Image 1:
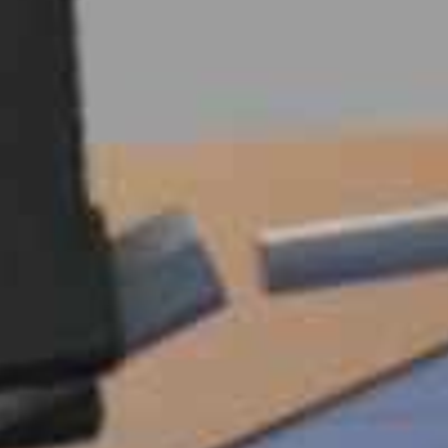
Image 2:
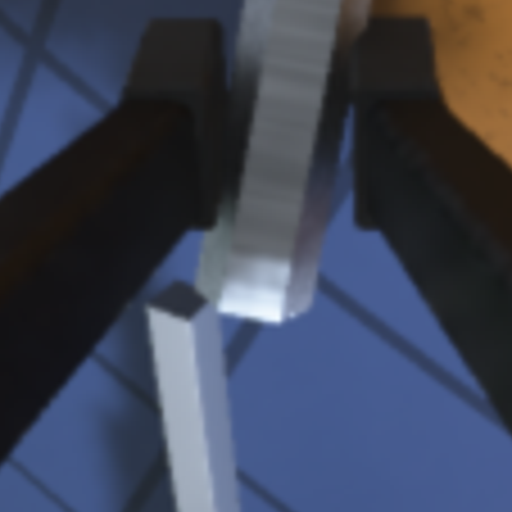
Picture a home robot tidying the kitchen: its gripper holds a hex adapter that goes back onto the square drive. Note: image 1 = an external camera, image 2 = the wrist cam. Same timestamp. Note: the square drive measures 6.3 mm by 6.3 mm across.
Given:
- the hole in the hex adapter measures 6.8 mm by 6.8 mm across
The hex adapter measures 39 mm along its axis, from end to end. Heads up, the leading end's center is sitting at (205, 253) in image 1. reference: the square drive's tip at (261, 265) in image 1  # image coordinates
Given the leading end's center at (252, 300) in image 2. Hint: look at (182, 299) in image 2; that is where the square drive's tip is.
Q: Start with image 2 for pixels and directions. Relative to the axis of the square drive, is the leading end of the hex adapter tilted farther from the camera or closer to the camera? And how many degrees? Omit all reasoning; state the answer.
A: closer, 15.8 degrees
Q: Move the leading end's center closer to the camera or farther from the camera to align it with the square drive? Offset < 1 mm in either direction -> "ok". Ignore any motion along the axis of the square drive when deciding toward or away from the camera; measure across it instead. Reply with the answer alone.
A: farther
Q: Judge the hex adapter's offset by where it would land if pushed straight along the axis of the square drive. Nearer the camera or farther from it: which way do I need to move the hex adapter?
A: Farther from it.
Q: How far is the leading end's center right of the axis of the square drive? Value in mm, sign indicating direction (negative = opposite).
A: 8.1
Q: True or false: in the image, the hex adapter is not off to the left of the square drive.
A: True
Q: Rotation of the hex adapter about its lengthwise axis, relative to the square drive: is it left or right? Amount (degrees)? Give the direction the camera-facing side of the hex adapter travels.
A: right, 27.6 degrees
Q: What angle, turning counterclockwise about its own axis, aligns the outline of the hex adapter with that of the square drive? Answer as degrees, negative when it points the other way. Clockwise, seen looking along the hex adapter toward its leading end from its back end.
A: -27.6
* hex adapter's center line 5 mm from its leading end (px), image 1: (164, 275)
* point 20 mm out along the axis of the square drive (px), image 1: (77, 293)
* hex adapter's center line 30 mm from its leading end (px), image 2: (299, 43)
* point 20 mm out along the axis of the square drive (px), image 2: (166, 156)
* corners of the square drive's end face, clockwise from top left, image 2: (145, 305), (175, 278), (218, 293), (189, 321)
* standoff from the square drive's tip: 4.2 mm
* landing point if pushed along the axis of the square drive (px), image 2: (254, 329)
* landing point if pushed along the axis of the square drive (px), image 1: (243, 248)
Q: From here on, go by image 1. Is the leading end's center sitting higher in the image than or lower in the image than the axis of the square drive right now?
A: higher
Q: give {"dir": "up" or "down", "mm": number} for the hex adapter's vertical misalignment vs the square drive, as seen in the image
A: {"dir": "up", "mm": 2.2}
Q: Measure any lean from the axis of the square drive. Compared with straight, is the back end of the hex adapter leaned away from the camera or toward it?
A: Away from the camera
